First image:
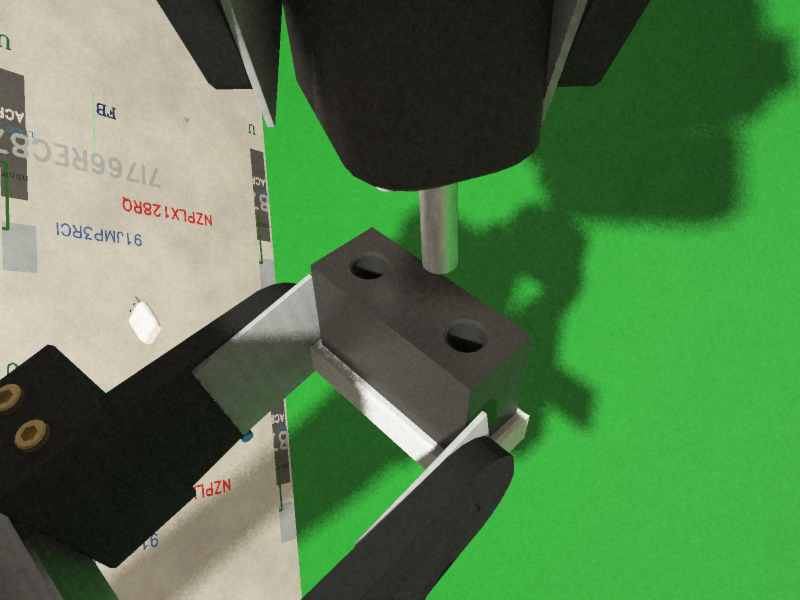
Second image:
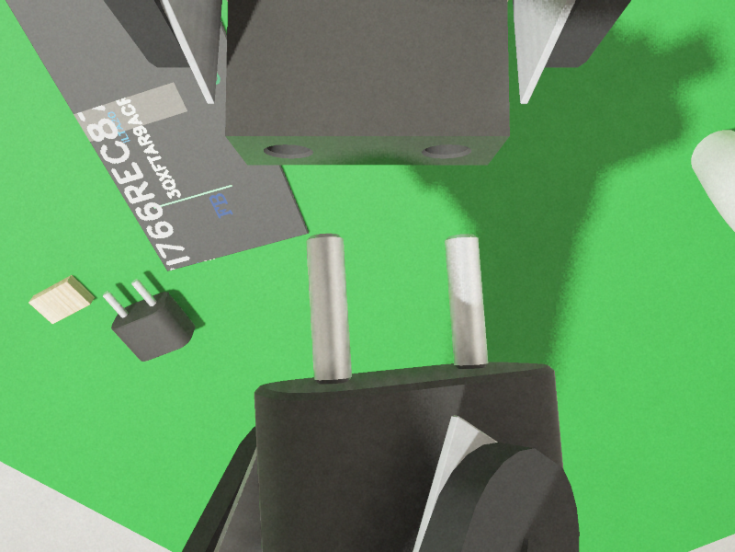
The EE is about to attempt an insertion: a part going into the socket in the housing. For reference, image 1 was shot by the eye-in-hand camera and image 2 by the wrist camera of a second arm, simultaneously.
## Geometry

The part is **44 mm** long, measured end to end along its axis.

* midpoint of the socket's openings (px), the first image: (415, 298)
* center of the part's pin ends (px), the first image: (413, 222)
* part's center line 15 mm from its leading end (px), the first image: (407, 120)
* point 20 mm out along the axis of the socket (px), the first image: (416, 180)
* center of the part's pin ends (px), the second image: (396, 235)
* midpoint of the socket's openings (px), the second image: (367, 151)
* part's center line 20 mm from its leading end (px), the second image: (407, 398)
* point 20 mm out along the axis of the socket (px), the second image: (367, 318)
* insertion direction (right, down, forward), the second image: [0.00, -1.00, 0.08]
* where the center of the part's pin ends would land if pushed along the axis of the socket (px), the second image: (396, 158)
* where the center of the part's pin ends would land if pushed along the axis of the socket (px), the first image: (412, 274)
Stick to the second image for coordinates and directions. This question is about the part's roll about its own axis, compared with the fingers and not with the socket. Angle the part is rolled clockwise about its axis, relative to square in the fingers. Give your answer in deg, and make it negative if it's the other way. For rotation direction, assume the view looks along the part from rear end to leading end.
-20
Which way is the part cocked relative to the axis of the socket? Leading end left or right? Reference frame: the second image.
left
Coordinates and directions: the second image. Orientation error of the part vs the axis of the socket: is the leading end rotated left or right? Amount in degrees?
4 degrees left
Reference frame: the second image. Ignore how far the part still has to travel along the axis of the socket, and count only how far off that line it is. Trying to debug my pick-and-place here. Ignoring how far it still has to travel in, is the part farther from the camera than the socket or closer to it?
Farther
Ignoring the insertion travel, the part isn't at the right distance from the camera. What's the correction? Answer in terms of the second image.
Bring it closer to the camera.
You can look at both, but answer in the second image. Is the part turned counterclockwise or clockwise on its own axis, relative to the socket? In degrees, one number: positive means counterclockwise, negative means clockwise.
-24
